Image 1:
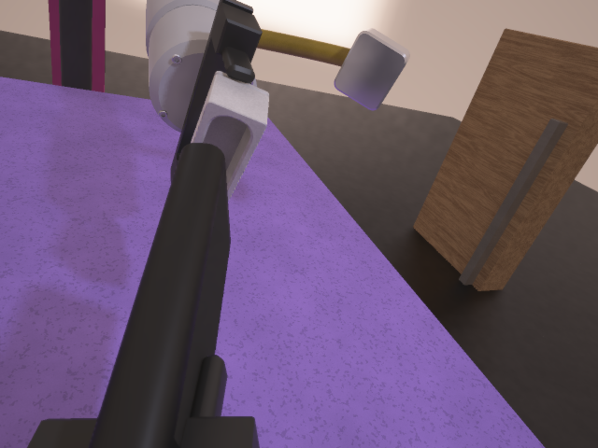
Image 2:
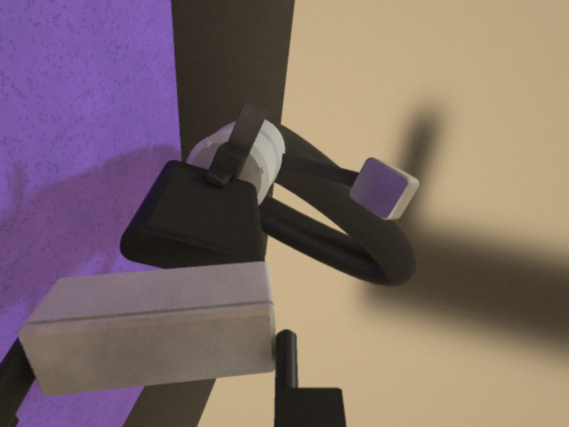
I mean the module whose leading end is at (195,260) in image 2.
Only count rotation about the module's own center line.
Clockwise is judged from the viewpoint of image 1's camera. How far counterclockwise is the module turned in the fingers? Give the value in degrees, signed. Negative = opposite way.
-6.0
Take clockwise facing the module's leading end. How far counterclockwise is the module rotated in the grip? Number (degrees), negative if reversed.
+6.0
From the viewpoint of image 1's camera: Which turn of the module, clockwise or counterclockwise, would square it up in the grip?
Counterclockwise
